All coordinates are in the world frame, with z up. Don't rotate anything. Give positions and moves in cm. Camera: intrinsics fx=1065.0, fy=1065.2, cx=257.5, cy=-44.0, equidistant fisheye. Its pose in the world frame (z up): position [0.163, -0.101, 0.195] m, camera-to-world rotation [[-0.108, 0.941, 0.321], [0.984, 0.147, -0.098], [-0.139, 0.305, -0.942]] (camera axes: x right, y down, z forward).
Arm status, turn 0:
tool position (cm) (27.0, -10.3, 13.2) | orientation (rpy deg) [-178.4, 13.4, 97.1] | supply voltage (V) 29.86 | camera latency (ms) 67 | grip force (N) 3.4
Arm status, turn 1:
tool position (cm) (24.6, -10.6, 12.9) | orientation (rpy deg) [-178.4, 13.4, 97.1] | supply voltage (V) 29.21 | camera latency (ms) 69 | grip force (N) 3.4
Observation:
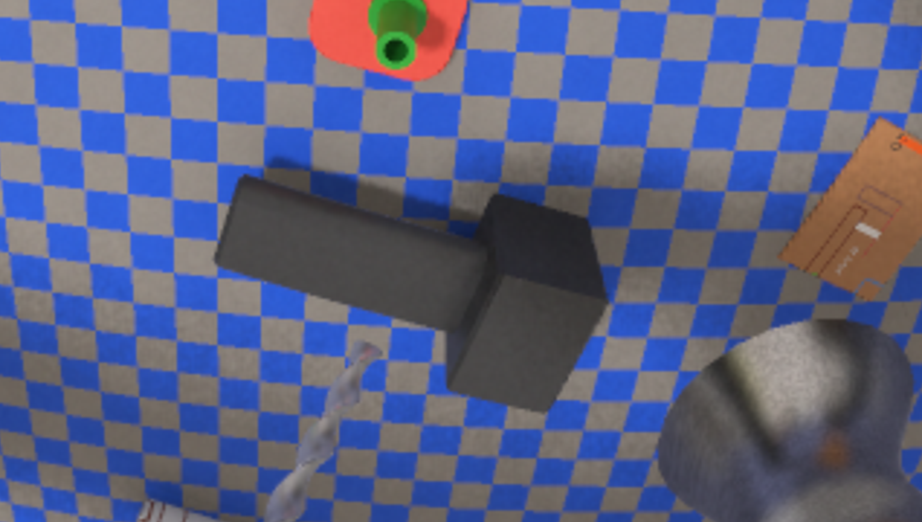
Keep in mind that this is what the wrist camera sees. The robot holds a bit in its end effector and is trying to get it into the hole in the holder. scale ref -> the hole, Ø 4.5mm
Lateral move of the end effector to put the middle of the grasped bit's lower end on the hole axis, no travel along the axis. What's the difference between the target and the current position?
(-1.0, 0.0, 0.0)

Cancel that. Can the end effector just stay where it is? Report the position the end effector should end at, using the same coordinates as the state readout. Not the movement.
(24.6, -10.6, 12.9)

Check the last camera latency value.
69 ms

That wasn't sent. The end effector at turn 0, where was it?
(27.0, -10.3, 13.2)
